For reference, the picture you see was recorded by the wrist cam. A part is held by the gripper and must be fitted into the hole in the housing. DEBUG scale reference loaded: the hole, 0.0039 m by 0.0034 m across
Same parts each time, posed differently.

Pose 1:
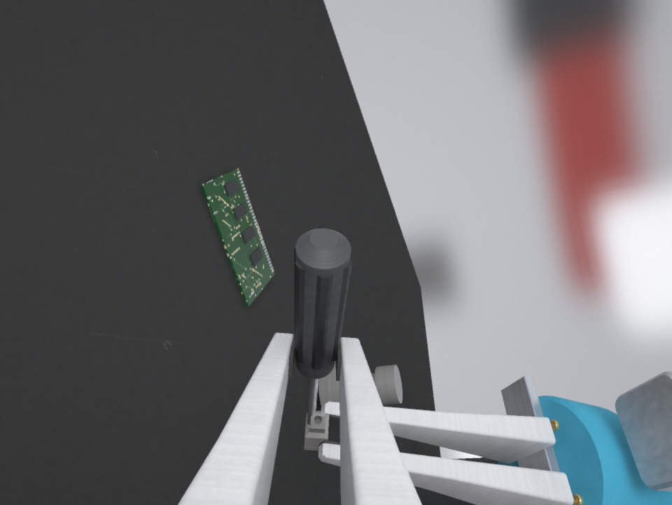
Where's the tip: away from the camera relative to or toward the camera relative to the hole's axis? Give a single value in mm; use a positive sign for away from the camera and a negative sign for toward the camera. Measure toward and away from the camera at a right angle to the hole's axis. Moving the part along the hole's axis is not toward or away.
-4.4
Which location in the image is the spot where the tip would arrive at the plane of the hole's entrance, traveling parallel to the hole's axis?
(310, 429)

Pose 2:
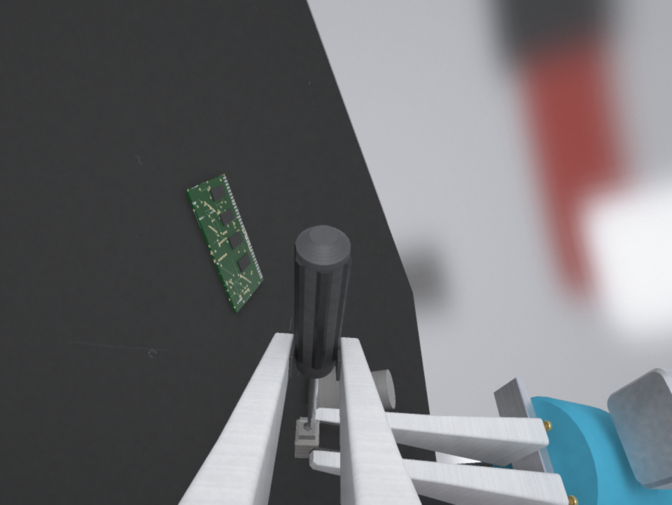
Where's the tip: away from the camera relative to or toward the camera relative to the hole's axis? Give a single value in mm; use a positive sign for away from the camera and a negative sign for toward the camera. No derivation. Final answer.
-2.1
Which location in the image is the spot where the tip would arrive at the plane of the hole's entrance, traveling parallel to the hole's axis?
(310, 431)

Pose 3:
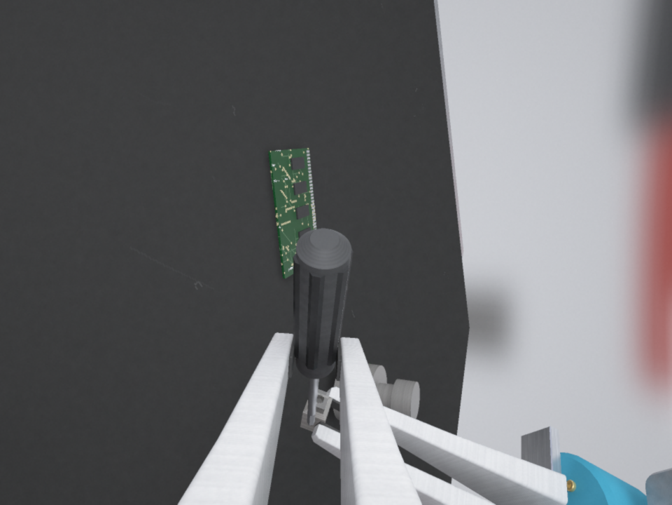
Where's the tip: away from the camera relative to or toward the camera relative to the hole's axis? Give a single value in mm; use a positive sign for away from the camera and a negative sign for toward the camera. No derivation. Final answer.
-10.3
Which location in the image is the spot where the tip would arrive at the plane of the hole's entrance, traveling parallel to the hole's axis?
(310, 422)

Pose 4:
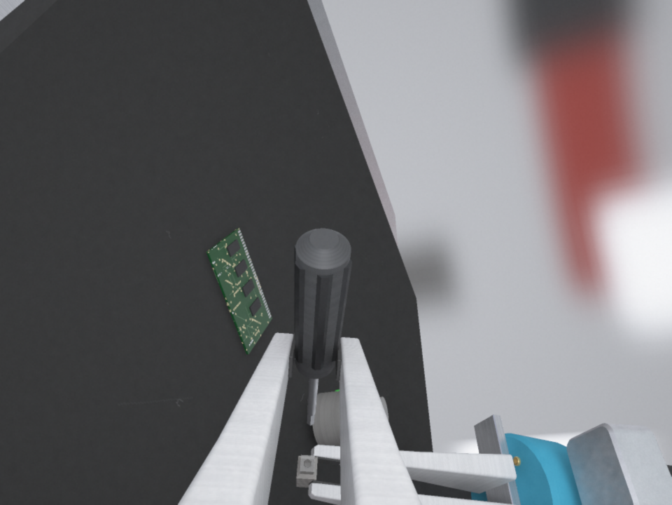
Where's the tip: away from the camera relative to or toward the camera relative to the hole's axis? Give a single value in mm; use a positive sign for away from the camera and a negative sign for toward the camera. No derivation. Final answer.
0.0
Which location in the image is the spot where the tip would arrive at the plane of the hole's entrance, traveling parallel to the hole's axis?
(307, 463)

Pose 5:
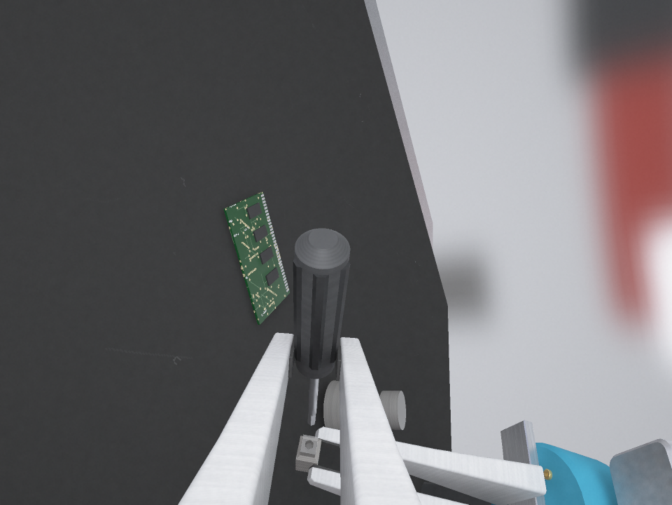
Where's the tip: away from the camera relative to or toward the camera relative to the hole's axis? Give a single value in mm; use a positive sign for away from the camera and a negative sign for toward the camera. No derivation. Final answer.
0.1
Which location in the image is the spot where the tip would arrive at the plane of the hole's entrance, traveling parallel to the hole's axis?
(309, 444)

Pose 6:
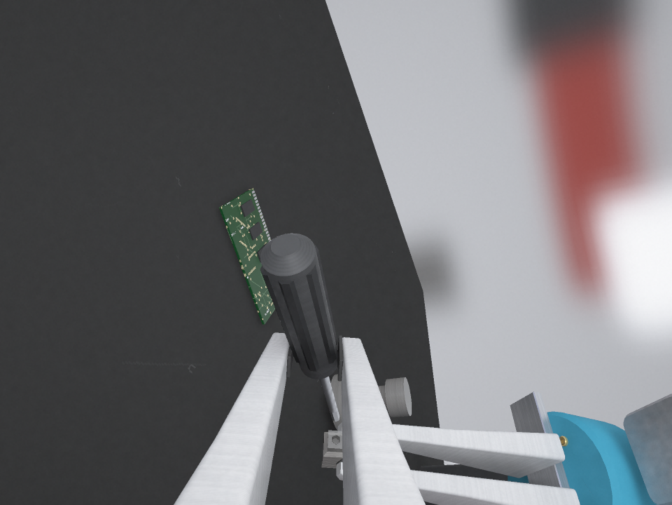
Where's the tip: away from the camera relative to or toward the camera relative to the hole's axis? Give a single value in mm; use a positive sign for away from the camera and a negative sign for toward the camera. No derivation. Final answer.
1.1
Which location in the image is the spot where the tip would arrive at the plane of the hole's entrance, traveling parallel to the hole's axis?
(332, 435)

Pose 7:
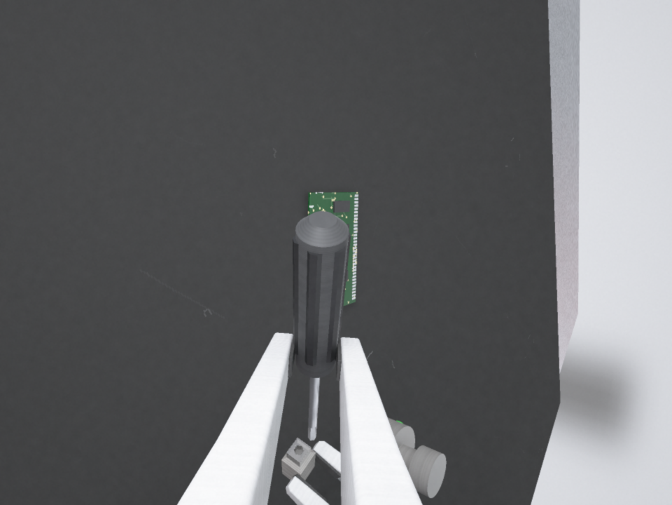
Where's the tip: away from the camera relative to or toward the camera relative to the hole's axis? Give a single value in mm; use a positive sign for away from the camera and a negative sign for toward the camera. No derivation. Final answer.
0.7
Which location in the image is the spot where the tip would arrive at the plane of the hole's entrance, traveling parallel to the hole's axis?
(311, 448)

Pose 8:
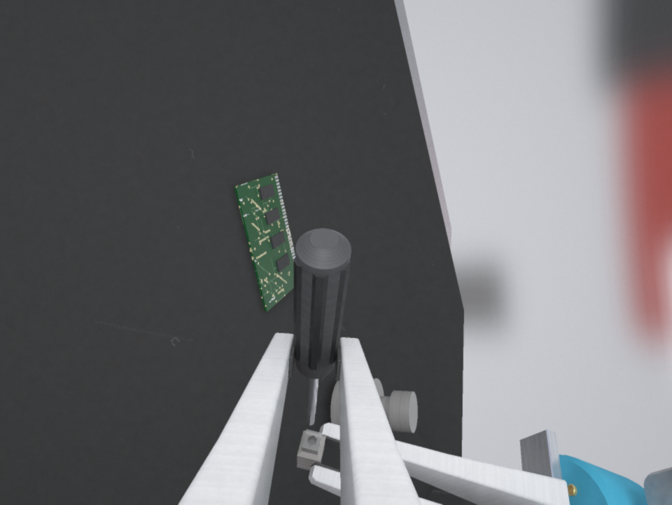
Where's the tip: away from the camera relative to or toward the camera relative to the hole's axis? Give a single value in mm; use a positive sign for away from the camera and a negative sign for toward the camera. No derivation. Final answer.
3.7
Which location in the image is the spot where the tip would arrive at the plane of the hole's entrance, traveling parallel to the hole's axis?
(310, 430)
